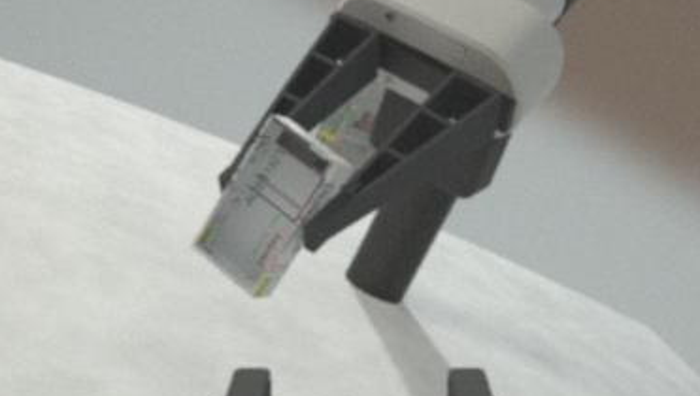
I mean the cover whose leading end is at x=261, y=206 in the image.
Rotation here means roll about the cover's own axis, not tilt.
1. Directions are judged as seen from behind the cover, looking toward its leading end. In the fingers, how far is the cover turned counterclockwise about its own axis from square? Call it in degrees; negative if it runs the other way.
6.7
